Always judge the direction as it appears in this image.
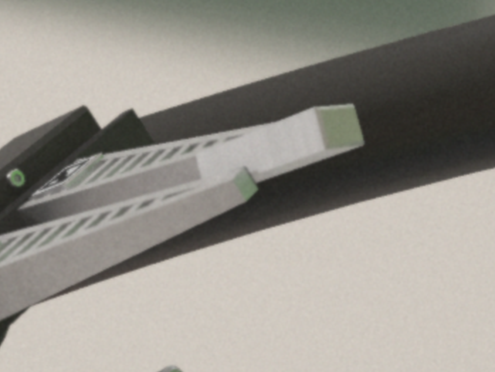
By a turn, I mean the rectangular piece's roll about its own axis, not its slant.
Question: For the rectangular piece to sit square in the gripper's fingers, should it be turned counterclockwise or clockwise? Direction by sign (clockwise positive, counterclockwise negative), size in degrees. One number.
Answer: -26
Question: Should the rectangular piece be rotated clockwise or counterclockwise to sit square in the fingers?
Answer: Counterclockwise
